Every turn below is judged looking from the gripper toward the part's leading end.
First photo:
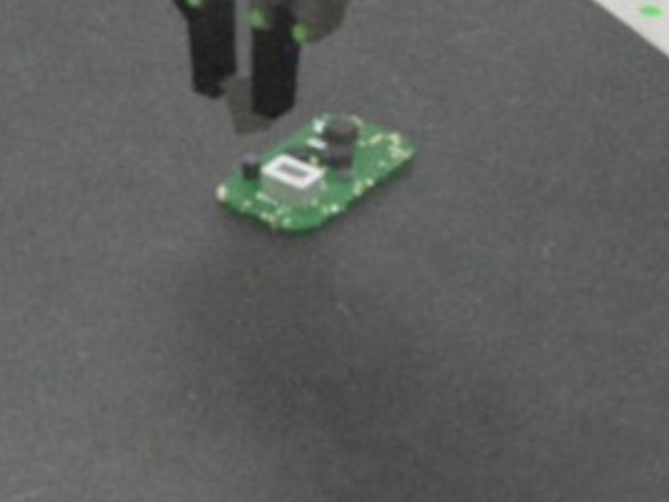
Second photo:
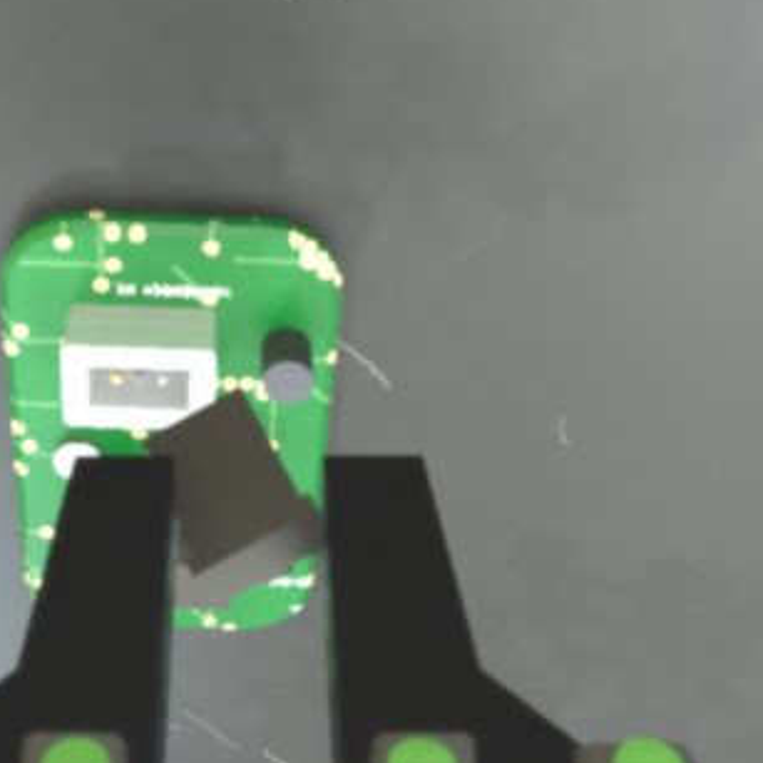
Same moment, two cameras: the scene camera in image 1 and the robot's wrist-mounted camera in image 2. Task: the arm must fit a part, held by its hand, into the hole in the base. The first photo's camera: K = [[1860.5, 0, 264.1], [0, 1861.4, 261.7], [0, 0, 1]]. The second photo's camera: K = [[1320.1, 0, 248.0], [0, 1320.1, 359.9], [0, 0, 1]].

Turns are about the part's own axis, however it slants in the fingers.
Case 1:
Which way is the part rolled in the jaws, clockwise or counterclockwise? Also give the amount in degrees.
counterclockwise, 20.1 degrees
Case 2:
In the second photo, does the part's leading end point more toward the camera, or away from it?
away
